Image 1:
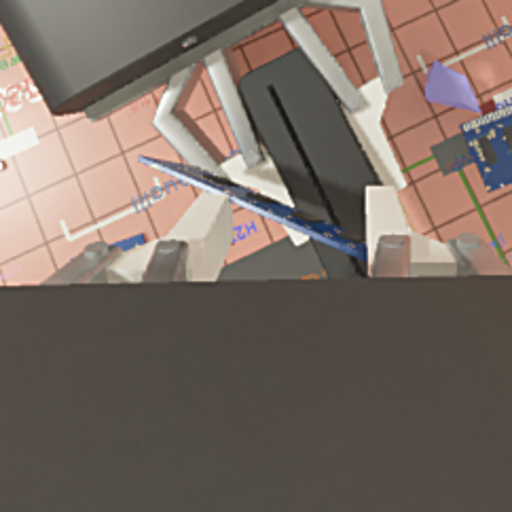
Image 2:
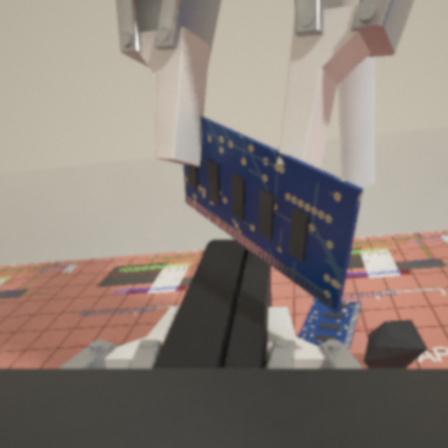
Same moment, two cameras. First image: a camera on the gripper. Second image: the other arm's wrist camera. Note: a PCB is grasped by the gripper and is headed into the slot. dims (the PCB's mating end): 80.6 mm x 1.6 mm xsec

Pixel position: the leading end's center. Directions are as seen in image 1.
(307, 216)
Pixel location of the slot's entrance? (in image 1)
(320, 191)
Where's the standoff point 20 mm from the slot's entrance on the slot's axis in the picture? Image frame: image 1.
(312, 194)
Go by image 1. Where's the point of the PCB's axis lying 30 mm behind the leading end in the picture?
(277, 215)
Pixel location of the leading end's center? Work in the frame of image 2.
(248, 248)
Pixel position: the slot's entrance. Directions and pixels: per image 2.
(235, 298)
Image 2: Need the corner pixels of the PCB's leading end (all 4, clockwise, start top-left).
(188, 205), (191, 204), (334, 308), (330, 310)
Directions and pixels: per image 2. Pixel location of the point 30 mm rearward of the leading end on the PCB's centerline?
(251, 162)
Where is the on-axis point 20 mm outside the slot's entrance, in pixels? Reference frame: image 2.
(232, 245)
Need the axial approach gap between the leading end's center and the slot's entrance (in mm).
16.8 mm
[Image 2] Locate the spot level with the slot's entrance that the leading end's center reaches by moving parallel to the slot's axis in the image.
(250, 291)
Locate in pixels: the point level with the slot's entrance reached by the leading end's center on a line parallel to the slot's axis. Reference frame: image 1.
(315, 211)
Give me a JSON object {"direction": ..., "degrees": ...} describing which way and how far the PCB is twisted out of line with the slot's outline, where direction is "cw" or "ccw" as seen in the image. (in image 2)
{"direction": "ccw", "degrees": 42}
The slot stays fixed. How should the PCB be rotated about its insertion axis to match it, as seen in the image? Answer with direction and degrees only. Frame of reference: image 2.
clockwise 42 degrees
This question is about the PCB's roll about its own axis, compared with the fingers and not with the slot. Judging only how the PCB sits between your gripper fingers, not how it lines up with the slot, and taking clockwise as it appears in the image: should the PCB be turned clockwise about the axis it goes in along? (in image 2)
No
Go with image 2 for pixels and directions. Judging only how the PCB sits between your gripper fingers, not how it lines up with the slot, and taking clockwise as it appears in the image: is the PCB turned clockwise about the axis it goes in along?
Yes
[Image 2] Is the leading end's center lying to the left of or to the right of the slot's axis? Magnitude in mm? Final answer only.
right, 5.3 mm
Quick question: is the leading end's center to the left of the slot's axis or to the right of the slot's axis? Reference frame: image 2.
right
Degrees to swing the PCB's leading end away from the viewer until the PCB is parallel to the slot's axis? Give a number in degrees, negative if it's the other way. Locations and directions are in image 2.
-8
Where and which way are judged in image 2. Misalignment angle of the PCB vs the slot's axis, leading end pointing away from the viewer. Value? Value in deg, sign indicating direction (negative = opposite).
+8
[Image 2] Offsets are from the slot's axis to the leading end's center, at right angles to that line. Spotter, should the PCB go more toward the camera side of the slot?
Yes
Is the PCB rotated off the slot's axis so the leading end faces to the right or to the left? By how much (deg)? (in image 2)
left, 3°
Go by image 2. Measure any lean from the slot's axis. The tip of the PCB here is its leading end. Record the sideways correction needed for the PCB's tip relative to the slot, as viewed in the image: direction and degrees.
Right, 3°
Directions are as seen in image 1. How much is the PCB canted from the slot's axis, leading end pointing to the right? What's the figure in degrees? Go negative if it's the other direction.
+7
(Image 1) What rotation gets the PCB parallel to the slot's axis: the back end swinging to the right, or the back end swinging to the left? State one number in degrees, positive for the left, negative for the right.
-7
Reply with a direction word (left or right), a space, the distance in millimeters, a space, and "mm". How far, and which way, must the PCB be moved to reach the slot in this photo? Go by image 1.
right 1.9 mm
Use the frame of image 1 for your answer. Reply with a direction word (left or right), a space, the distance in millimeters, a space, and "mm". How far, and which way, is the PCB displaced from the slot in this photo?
left 1.9 mm
